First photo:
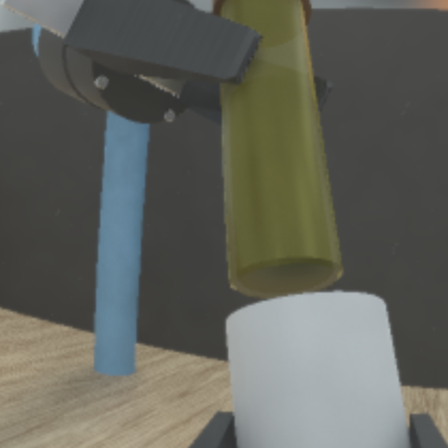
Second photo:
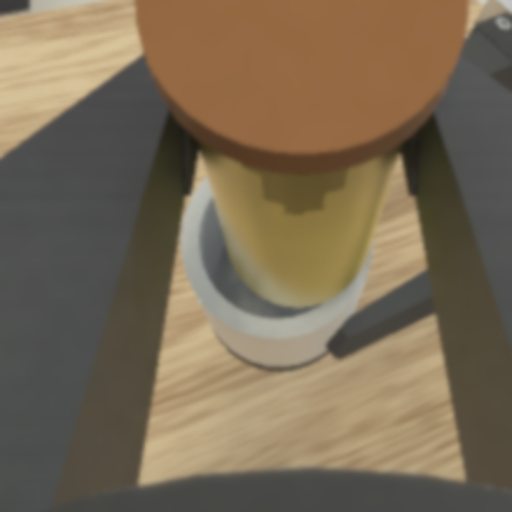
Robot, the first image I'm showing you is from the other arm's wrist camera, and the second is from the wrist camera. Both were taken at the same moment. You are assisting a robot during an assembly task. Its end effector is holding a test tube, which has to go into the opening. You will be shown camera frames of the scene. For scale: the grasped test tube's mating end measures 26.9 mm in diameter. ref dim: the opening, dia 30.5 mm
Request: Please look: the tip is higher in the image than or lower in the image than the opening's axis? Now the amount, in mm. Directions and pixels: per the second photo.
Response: 1 mm lower
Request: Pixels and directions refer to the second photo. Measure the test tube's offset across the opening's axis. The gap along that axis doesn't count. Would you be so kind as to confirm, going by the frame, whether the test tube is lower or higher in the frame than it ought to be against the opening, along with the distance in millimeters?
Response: Lower, 1 mm
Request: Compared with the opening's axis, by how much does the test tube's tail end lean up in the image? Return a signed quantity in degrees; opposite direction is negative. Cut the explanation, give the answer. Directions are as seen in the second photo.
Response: 0
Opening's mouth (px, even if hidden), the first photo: (306, 317)
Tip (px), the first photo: (286, 282)
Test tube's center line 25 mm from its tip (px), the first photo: (276, 189)
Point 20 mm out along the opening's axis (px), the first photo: (296, 239)
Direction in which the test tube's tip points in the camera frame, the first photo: [0.14, 0.86, -0.50]
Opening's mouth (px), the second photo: (277, 236)
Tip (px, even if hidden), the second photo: (298, 232)
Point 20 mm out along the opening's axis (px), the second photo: (275, 209)
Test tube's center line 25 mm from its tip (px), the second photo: (298, 195)
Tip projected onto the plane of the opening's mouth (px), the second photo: (298, 243)
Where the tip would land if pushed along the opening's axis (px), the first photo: (290, 316)
